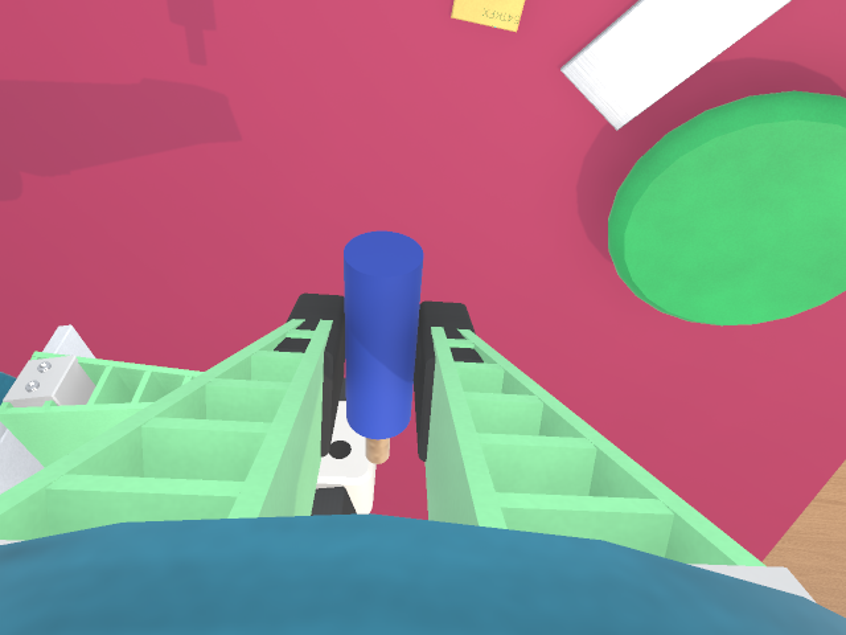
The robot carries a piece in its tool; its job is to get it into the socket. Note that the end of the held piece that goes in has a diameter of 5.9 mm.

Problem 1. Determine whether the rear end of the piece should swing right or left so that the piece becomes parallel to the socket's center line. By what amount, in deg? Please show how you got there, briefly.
Tip at (377, 454)
50 mm back along its center line: (382, 297)
If it were straight, that would be at (380, 302)
The difference has a component of 1.9 px right
At about 5.09 px/mm, that's 1.9 / 5.09 = 0.4 mm
Its rear end leans asin(0.4 / 50) = 0° that way
Answer: 0°
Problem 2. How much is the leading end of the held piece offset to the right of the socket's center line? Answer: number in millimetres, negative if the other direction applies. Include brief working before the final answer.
Tip at (377, 454), socket at (339, 449)
Gap along the axis ≈ 9.2 mm
Pushed straight in, it lands at (376, 476)
Its miss has a component of 36.9 px right
Scale that way ≈ 3.86 px/mm
Offset = 36.9 / 3.86 = 9.6 mm
Answer: 9.6
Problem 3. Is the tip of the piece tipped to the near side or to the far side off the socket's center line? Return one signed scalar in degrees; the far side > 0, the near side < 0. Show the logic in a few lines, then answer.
If it were straight, the piece would be seen about 36° from end-on
It's seen about 38° from end-on
Its rear end leans 38 - 36 = 2° to the far side, so its tip points to the near side
Answer: -2
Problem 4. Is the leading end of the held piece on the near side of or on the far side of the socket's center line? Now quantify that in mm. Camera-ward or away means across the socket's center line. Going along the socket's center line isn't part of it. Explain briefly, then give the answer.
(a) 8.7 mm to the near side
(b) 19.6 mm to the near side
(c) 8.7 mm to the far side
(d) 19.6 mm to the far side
Tip at (377, 454), socket at (339, 449)
Gap along the axis ≈ 9.2 mm
Pushed straight in, it lands at (376, 476)
Its miss has a component of 28.0 px to the near side
Scale that way ≈ 3.23 px/mm
Offset = 28.0 / 3.23 = 8.7 mm
Answer: a
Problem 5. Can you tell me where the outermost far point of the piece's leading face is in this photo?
(377, 445)
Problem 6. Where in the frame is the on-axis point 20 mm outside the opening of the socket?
(337, 400)
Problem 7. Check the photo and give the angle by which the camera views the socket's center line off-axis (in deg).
36
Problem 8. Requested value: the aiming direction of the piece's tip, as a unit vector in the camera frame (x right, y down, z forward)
[-0.07, 0.76, 0.64]
